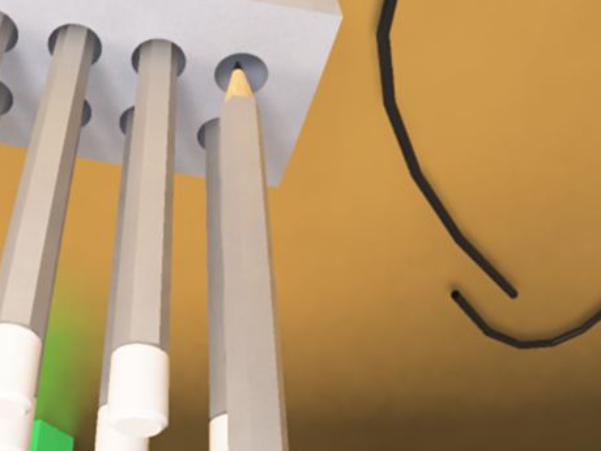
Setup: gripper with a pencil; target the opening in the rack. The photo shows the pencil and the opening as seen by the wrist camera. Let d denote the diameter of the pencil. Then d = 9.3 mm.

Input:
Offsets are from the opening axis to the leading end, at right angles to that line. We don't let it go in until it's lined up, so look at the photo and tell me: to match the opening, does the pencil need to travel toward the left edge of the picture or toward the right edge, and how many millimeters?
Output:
Toward the right edge, 0.7 mm
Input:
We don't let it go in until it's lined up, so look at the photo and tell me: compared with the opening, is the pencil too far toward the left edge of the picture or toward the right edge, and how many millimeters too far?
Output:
Toward the left edge, 0.7 mm
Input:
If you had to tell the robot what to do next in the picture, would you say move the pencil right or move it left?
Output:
I'd say move it right.
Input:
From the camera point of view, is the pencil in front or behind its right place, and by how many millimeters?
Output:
In front, 3.8 mm
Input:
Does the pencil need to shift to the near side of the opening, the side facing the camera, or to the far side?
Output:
far
